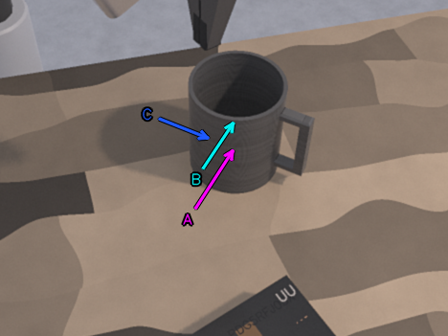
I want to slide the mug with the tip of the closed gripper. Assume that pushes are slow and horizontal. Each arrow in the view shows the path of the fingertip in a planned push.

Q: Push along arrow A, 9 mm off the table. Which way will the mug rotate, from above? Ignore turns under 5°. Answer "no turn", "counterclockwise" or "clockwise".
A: clockwise
